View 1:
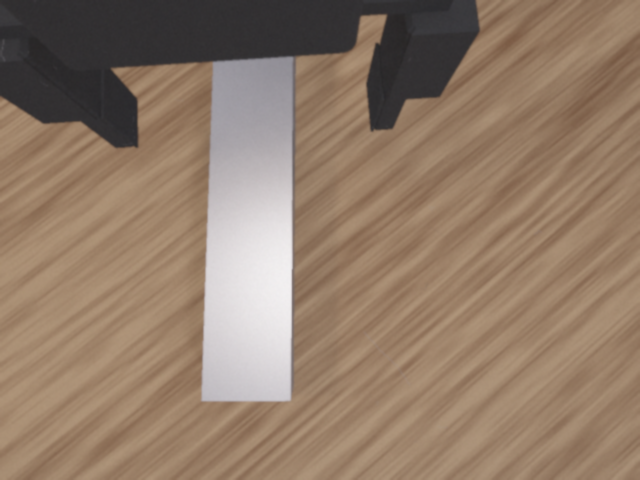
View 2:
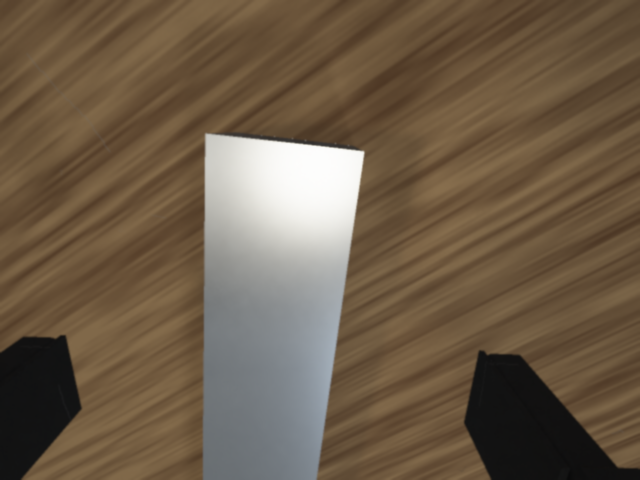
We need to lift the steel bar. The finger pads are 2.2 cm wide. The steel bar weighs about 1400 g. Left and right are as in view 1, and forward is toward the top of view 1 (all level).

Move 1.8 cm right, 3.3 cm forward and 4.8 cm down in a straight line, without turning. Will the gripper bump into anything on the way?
Yes.
